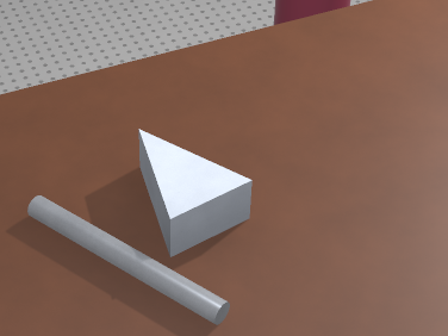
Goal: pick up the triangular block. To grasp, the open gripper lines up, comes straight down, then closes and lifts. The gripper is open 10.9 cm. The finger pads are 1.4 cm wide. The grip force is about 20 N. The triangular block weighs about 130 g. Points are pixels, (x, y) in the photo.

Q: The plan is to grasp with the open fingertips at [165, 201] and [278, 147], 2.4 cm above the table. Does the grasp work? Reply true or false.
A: false
